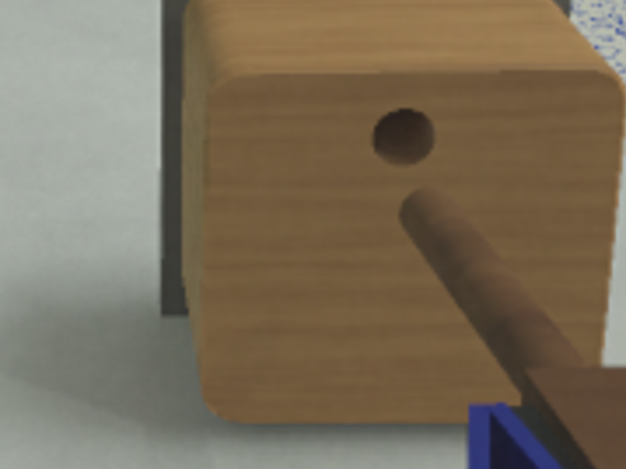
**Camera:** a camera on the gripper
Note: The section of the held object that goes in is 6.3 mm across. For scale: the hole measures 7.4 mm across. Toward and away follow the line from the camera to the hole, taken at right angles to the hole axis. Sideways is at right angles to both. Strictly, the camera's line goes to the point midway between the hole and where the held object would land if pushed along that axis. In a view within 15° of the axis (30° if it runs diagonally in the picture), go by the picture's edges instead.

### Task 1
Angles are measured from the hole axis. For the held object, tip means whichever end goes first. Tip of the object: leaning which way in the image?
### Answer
Left
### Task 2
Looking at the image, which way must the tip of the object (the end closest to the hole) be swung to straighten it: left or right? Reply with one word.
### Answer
right
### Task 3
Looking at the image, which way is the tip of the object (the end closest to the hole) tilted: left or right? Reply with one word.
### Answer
left
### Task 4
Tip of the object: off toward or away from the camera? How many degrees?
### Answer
Away, 1.7°
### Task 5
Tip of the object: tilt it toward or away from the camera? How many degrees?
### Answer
Toward, 1.7°
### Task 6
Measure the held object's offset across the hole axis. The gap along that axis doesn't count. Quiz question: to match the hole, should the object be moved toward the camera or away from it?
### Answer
Toward it
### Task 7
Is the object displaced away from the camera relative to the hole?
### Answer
Yes
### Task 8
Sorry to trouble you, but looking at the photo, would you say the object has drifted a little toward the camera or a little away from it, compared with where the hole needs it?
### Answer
away
